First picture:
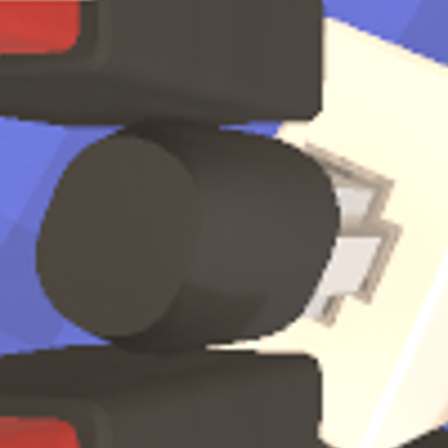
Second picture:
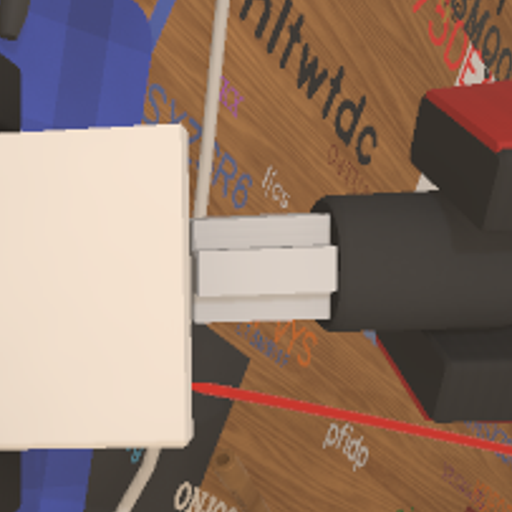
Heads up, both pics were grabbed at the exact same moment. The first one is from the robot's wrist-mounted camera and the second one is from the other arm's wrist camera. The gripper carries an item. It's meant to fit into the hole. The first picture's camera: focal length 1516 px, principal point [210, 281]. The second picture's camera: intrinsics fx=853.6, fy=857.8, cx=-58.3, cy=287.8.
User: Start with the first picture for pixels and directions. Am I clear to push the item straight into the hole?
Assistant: Yes. It's lined up and straight, so push it straight in.
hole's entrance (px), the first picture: [318, 234]
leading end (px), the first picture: [313, 238]
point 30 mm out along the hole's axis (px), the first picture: [184, 233]
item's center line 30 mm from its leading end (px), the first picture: [176, 237]
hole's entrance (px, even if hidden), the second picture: [173, 271]
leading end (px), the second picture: [187, 269]
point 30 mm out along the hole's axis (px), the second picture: [443, 261]
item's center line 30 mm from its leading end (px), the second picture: [459, 259]
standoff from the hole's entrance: 2 mm
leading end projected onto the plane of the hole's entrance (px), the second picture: [173, 269]
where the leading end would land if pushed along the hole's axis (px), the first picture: [319, 238]
